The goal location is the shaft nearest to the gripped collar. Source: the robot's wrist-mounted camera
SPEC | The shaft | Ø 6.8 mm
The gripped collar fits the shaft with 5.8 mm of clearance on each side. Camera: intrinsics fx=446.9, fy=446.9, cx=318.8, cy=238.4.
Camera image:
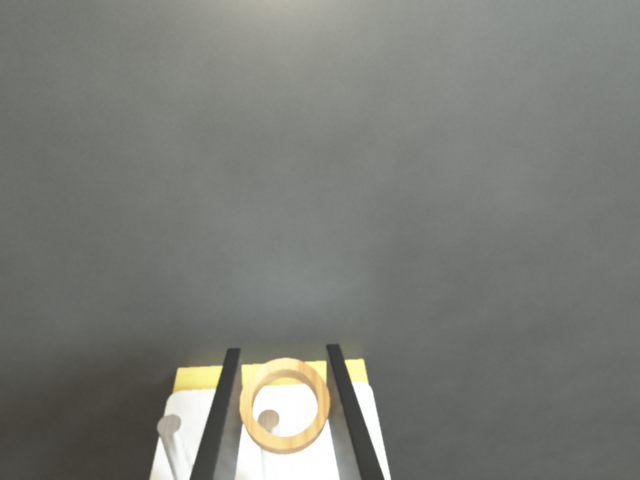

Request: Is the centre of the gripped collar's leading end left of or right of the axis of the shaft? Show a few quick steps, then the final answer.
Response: Leading end at (285, 409), shaft at (268, 418)
Gap along the axis ≈ 4.8 mm
Pushed straight on, it lands at (285, 418)
Its miss has a component of 17.0 px right
Scale that way ≈ 3.42 px/mm
Offset = 17.0 / 3.42 = 5.0 mm
So: right
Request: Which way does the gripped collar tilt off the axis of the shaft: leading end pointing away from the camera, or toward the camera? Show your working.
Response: If it were straight, the gripped collar would be seen about 34° from end-on
It's seen about 17° from end-on
Its back end leans 34 - 17 = 17° toward the camera, so its leading end points away from the camera
So: away
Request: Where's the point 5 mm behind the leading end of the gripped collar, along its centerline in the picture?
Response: (285, 403)
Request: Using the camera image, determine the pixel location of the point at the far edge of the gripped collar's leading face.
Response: (282, 368)
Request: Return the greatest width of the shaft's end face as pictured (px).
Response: 23 px
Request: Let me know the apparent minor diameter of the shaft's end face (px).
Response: 20 px
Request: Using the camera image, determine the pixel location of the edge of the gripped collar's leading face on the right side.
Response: (327, 405)
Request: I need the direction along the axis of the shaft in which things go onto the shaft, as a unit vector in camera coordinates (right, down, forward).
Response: [-0.03, 0.82, 0.58]
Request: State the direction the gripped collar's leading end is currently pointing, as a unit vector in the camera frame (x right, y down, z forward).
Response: [-0.04, 0.62, 0.78]
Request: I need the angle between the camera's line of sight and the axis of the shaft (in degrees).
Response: 33°
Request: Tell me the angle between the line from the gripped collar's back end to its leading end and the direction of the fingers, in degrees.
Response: 47°
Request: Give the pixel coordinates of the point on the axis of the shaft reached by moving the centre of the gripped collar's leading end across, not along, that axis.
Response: (268, 409)
